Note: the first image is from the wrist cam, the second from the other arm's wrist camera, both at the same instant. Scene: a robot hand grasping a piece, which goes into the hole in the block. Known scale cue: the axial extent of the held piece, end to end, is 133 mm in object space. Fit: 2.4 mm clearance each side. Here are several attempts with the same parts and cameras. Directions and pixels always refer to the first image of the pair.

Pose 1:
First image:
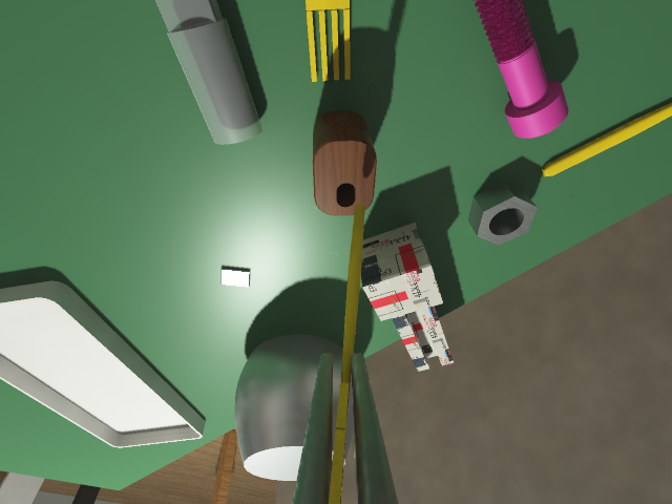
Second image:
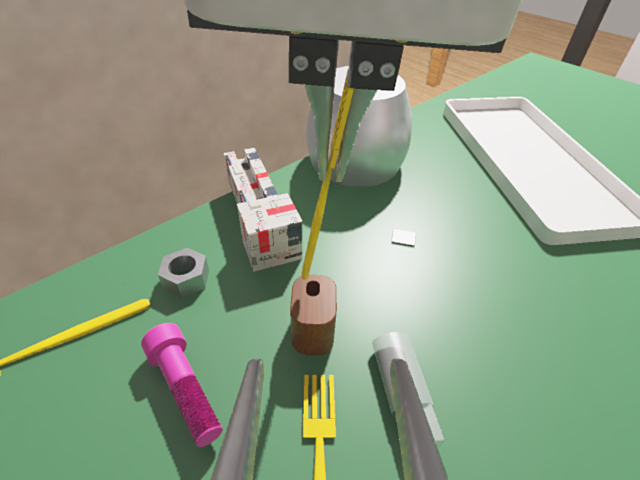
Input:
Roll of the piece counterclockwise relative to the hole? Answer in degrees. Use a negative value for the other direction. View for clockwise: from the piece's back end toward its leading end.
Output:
0
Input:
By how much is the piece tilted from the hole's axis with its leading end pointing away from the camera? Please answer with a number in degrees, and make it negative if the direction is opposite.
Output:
5
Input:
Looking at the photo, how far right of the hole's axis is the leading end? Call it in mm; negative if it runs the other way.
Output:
5.7
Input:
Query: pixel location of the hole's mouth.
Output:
(346, 195)
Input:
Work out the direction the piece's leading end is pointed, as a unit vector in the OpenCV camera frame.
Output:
[0.10, -0.61, 0.79]

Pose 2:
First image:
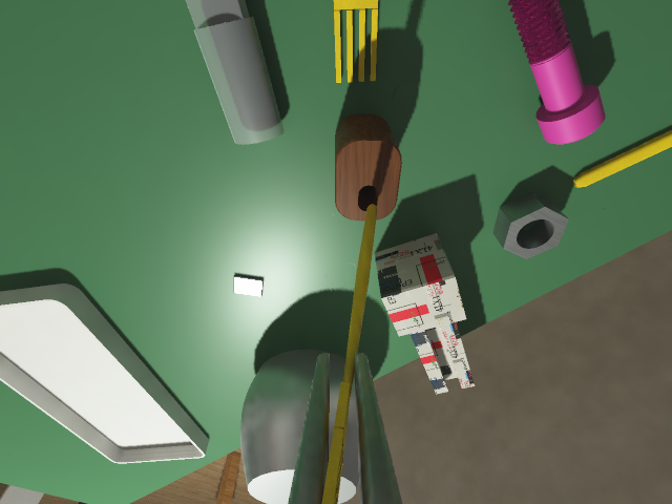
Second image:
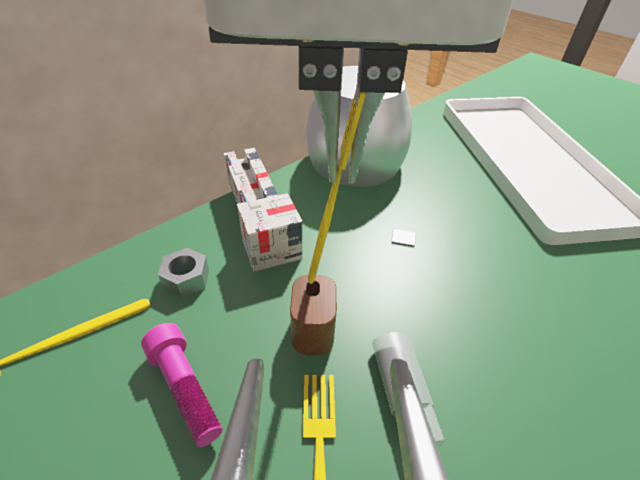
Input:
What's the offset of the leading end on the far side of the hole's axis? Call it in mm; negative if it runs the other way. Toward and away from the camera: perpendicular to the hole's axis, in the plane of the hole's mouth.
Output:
3.2
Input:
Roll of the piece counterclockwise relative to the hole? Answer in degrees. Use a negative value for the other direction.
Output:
0
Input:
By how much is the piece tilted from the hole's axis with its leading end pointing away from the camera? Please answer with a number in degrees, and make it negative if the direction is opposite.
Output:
2
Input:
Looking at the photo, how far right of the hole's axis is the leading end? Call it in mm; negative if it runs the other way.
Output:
1.2
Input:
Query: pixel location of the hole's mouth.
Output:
(368, 198)
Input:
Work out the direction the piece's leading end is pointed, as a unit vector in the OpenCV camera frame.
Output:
[0.16, -0.60, 0.79]
